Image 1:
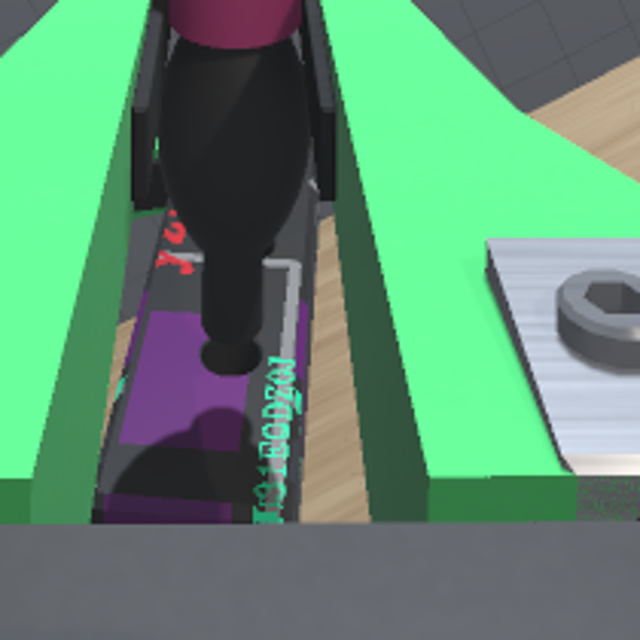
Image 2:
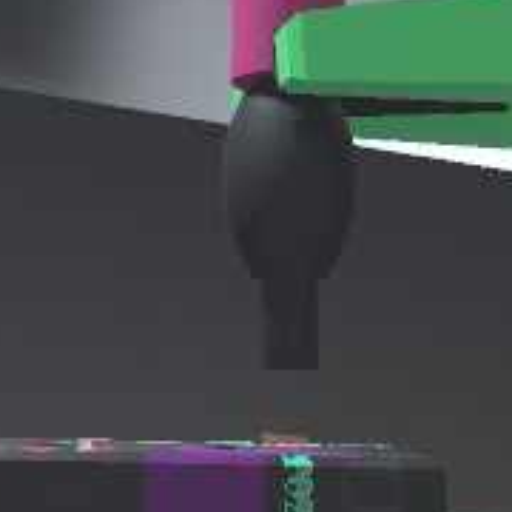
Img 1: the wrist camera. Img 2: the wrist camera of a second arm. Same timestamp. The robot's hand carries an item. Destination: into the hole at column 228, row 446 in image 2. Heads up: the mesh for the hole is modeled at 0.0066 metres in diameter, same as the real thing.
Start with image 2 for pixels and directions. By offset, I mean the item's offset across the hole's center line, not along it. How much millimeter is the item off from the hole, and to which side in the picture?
6.8 mm to the right

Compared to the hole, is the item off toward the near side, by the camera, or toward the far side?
Toward the far side, 1.8 mm.
